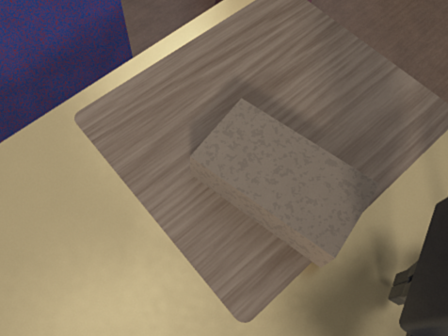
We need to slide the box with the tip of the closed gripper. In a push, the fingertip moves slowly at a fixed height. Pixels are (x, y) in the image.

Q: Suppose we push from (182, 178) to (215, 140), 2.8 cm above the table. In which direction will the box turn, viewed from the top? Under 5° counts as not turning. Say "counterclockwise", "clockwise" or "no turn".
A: clockwise
